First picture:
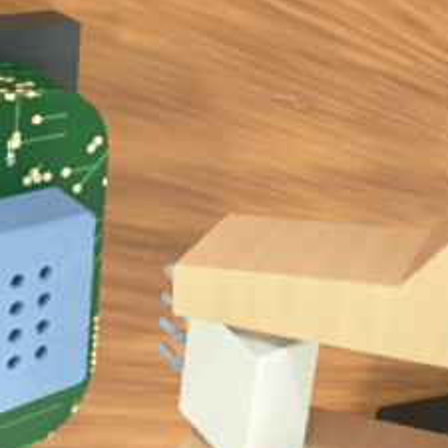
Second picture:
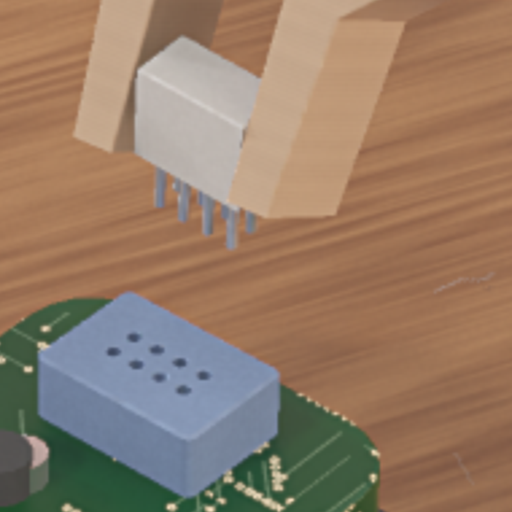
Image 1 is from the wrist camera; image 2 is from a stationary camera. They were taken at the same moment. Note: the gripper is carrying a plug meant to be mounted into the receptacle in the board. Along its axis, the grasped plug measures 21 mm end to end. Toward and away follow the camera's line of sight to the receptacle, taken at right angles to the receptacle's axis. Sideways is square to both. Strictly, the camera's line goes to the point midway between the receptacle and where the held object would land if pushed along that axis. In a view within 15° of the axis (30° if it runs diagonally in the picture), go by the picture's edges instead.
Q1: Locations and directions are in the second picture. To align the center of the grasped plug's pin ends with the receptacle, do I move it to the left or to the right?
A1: left
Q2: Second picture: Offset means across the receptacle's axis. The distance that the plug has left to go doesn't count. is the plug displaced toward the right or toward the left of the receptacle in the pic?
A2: toward the right
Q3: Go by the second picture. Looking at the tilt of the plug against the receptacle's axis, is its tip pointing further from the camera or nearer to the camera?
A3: further
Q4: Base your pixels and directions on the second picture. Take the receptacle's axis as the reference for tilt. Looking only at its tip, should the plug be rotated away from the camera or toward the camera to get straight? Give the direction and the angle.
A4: Toward the camera, 5°
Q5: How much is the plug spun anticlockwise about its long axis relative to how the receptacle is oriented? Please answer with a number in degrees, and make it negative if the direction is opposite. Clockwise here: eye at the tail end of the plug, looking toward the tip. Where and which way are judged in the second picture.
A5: 2
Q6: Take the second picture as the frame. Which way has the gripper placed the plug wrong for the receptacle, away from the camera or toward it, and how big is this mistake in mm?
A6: Away from the camera, 12 mm.
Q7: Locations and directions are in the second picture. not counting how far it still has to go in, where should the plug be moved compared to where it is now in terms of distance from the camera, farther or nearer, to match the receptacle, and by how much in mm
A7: nearer, 12 mm
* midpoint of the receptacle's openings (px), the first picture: [30, 318]
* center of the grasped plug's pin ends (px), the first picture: [178, 303]
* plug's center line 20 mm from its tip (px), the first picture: [278, 403]
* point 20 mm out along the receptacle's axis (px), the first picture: [123, 402]
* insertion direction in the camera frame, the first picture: [-0.70, -0.24, 0.67]
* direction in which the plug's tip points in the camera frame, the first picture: [-0.65, -0.32, 0.69]
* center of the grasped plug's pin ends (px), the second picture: [205, 216]
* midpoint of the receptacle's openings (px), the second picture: [158, 362]
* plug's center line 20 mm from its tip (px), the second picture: [211, 84]
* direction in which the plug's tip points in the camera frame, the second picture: [-0.04, 0.74, 0.67]
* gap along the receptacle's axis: 12 mm
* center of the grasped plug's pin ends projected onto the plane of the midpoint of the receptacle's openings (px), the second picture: [204, 298]
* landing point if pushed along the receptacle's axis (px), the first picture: [123, 262]
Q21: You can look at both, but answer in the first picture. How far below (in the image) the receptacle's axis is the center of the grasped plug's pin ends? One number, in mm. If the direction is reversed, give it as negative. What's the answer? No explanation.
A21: -12
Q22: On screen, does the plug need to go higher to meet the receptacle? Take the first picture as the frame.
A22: No
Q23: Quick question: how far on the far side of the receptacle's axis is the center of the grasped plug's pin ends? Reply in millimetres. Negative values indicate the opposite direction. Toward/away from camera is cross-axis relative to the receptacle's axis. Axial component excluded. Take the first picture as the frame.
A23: 6
